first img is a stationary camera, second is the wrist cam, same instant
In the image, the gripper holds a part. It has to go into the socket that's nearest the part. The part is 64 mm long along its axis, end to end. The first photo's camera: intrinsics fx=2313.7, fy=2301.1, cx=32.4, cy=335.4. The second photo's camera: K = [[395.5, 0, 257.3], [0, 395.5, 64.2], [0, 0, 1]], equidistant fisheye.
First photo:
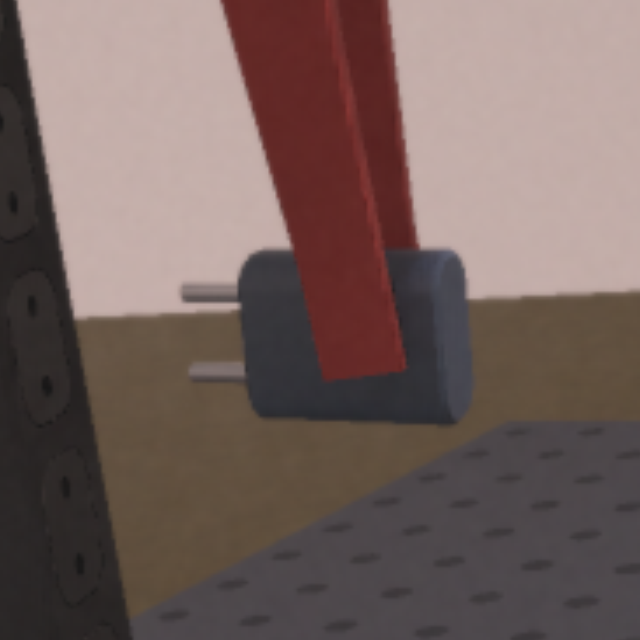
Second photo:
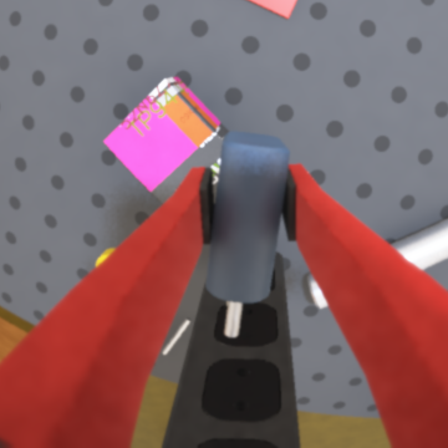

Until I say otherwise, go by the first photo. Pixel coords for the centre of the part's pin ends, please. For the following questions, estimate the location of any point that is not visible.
(187, 332)
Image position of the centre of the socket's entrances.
(39, 346)
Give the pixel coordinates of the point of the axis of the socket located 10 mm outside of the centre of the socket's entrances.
(79, 342)
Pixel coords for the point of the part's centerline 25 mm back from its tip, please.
(288, 334)
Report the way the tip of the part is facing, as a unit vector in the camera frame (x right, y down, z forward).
[-0.87, -0.02, 0.50]
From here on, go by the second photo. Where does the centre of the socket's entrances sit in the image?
(242, 388)
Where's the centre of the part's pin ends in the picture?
(231, 319)
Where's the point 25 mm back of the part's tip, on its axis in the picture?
(240, 256)
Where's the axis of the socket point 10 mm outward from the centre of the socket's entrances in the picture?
(241, 371)
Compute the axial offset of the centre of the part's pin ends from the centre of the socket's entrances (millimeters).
35.4
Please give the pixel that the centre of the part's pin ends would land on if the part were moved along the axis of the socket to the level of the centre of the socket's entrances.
(234, 386)
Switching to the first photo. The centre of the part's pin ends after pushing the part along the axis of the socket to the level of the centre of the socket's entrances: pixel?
(45, 348)
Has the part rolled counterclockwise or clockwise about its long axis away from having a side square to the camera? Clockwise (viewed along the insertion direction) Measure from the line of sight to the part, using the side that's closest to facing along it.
Counterclockwise
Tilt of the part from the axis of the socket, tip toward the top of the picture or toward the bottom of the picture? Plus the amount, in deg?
7 degrees up
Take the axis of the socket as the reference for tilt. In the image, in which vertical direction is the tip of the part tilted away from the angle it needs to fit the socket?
Up
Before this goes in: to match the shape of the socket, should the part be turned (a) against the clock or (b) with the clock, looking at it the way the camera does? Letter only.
b
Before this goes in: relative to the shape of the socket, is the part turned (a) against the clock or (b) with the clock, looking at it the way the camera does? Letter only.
a
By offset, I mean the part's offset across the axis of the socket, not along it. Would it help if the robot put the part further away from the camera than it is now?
No
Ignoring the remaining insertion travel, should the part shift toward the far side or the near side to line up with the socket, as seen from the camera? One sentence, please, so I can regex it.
It should shift toward the near side.
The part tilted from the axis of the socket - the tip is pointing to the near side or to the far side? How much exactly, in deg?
6 degrees to the far side
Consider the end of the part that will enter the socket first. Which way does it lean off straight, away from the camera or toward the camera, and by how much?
Away from the camera, 6°
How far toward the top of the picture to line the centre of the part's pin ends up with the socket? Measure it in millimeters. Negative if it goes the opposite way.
0.4
